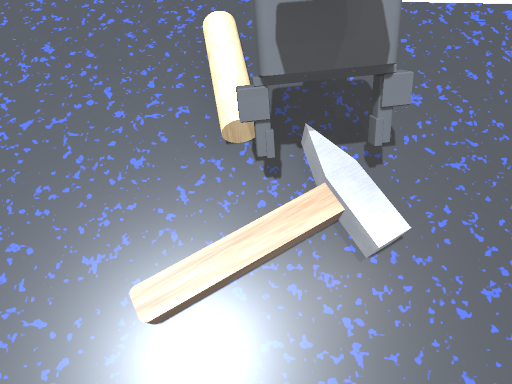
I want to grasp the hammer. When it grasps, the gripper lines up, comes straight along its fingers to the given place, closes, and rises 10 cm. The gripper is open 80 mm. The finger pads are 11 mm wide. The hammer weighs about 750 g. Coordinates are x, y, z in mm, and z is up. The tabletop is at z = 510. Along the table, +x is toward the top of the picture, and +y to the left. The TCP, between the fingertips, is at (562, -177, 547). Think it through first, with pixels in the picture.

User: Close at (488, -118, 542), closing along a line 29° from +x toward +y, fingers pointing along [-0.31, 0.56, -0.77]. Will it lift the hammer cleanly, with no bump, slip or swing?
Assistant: Open fingertips: (225, 195) and (277, 288)
Their height above the table: 32 mm
Way in: clear.
Between the pads: nothing. They close 7 mm short of it.
Answer: No.
